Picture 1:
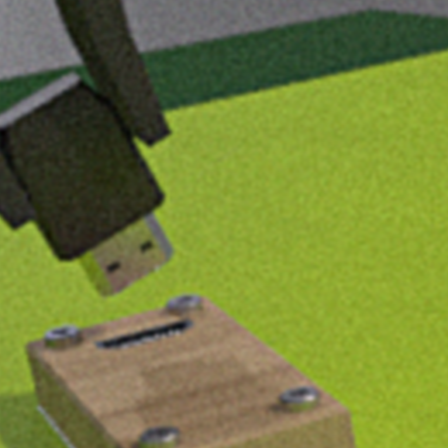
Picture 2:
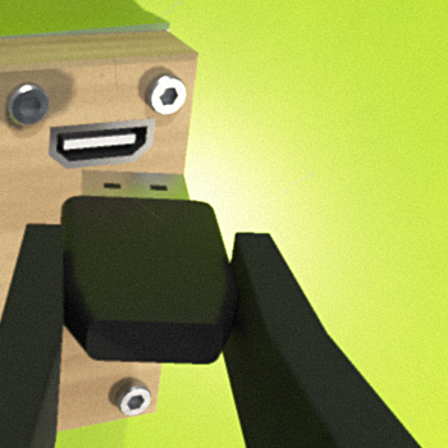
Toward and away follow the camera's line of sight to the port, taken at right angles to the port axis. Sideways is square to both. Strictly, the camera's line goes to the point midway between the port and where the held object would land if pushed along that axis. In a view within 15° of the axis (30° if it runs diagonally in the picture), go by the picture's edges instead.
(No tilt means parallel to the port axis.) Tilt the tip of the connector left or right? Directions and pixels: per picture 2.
Left

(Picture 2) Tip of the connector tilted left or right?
Right

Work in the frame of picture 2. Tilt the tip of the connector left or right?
Left

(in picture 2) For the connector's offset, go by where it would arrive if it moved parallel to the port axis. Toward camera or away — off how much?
1.3 mm away from the camera.

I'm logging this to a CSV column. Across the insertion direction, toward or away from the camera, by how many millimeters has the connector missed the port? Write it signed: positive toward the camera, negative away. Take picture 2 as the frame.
-1.3

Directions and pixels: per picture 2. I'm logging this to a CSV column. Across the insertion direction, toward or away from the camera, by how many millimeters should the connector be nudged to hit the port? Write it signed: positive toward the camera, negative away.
1.3
